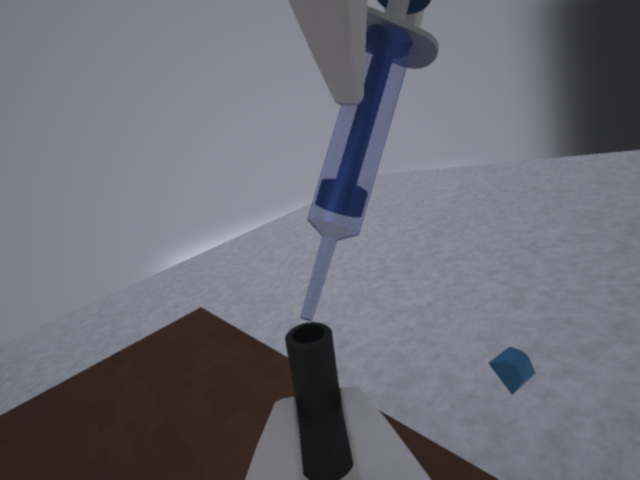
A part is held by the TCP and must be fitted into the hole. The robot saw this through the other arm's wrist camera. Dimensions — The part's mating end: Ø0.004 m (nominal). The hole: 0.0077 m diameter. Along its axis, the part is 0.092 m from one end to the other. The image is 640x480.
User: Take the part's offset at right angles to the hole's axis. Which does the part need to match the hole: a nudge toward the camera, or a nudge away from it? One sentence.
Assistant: It needs a nudge toward the camera.
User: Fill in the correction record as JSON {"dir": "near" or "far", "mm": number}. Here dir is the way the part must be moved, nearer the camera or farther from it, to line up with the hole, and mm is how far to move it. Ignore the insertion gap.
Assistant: {"dir": "near", "mm": 5}
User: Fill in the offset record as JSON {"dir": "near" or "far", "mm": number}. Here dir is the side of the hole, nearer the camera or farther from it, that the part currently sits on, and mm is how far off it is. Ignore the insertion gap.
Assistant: {"dir": "far", "mm": 5}
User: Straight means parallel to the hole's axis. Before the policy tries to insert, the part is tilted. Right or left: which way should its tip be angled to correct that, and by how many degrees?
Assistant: Right, 25 degrees
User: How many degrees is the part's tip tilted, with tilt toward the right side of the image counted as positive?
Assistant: -25°
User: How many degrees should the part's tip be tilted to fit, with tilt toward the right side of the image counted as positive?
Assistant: 25°
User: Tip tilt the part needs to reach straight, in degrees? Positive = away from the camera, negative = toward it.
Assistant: +22°
